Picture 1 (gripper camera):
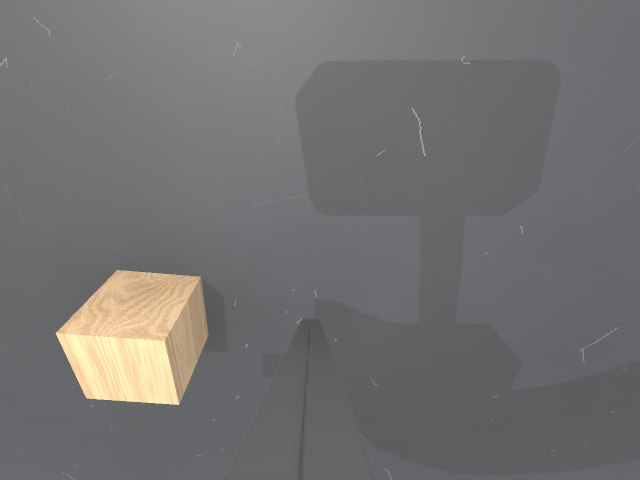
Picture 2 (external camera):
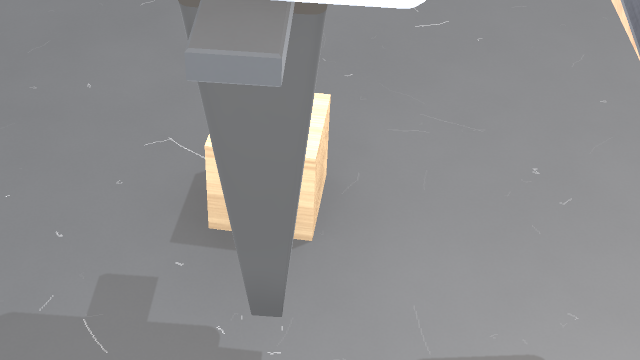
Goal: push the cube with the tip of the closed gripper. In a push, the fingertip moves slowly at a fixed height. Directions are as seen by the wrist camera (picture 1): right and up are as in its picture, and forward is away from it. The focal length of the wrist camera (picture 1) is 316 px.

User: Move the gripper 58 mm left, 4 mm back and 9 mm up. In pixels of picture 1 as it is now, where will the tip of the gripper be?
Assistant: (149, 302)

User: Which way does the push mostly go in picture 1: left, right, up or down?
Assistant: left

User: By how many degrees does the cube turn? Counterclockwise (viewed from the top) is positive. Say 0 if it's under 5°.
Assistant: 37
